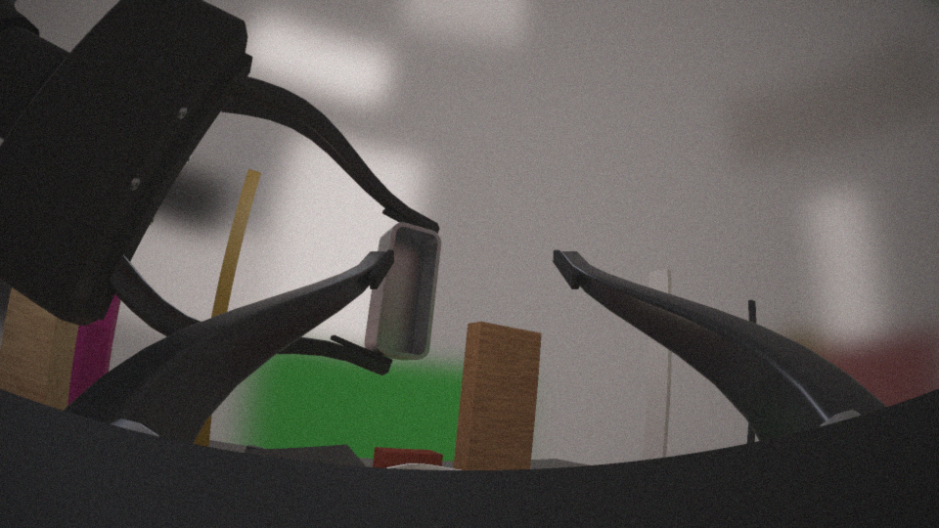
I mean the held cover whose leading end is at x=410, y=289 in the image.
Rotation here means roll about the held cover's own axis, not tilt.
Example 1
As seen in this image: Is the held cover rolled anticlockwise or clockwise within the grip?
Anticlockwise

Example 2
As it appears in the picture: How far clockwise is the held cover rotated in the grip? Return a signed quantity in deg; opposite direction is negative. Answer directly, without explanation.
-13

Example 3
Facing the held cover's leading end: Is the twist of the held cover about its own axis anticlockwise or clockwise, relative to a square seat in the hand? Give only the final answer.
Anticlockwise

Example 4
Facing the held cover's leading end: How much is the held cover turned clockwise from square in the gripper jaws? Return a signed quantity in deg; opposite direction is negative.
-13
